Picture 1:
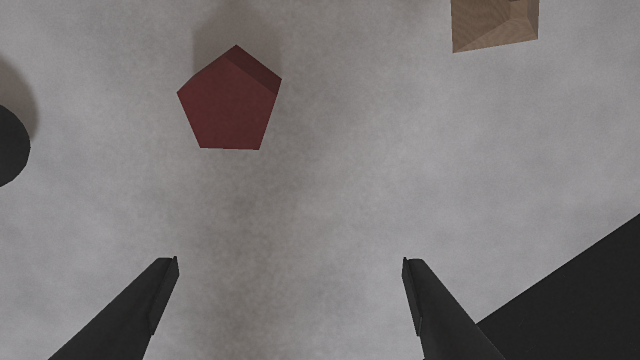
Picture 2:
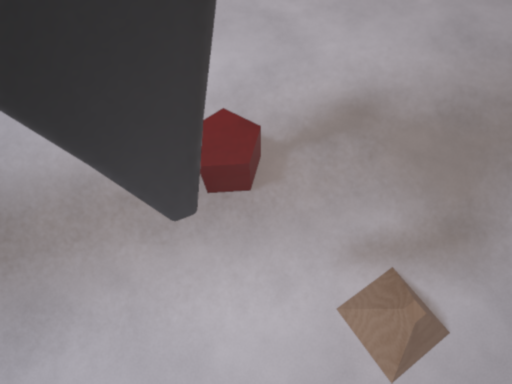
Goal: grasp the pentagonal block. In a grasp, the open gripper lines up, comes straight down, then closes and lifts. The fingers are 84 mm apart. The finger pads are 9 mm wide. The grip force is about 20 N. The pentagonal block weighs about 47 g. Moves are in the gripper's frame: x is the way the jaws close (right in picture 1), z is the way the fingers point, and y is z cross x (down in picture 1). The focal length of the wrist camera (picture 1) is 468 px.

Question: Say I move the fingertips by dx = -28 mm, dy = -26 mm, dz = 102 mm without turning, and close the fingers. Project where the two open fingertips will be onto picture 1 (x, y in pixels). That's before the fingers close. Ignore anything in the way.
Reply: (172, 112) and (325, 113)

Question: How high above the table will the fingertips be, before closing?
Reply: 9 mm

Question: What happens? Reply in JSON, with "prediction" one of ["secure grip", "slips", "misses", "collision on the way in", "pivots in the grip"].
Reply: {"prediction": "secure grip"}

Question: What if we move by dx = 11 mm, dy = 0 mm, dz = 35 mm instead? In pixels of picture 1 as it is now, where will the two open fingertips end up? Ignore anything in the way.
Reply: (223, 218) and (414, 219)

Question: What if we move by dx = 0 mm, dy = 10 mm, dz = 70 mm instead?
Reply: (217, 199) and (379, 200)

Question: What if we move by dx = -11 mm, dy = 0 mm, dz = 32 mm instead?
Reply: (172, 220) and (365, 221)

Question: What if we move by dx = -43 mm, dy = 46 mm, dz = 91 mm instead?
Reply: (156, 236) and (298, 236)
